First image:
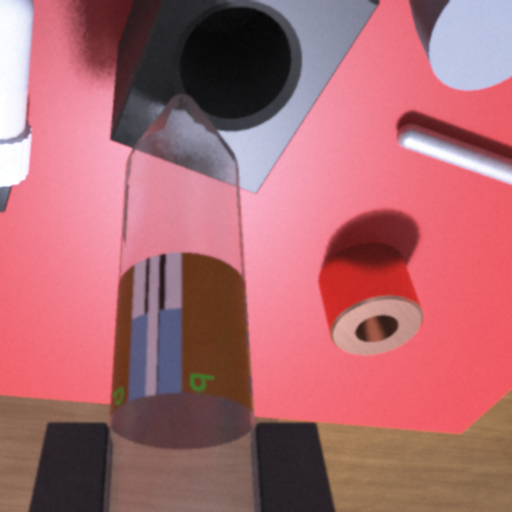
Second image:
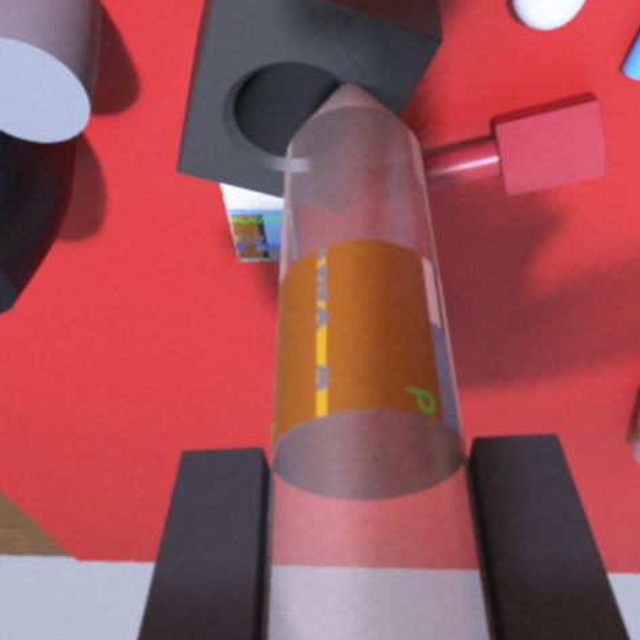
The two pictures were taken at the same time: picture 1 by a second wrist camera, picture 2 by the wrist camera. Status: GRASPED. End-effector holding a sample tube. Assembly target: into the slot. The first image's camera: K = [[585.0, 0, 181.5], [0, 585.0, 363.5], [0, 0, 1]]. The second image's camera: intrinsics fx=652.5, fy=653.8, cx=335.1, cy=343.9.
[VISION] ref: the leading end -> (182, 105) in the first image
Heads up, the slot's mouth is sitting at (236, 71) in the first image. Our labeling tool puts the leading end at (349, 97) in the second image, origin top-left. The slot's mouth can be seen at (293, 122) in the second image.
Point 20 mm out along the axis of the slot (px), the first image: (244, 123)
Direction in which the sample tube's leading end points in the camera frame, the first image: [0.00, -0.88, 0.48]
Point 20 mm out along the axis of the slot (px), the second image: (289, 198)
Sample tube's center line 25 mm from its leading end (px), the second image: (354, 182)
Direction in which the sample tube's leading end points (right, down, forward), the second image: [-0.02, -0.80, 0.61]
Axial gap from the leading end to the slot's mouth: 0.002 m
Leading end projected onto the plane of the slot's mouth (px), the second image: (349, 91)
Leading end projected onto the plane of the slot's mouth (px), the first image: (181, 102)

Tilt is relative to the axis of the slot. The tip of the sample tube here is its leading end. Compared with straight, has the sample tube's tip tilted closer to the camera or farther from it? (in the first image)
Closer to the camera.

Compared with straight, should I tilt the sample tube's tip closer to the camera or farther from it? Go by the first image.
Farther from the camera.

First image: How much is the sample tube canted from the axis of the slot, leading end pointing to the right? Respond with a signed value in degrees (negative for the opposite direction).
2

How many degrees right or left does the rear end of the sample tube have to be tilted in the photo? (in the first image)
2° right.

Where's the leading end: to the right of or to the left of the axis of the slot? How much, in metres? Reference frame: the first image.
0.012 m left

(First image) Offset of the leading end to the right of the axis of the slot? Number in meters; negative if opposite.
-0.012

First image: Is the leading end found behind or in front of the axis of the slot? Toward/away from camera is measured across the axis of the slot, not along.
Behind

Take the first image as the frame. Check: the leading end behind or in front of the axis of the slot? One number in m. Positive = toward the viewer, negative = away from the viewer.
-0.005

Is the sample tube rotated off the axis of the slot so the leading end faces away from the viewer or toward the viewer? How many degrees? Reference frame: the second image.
8° away

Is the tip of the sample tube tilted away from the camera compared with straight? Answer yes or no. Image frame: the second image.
yes
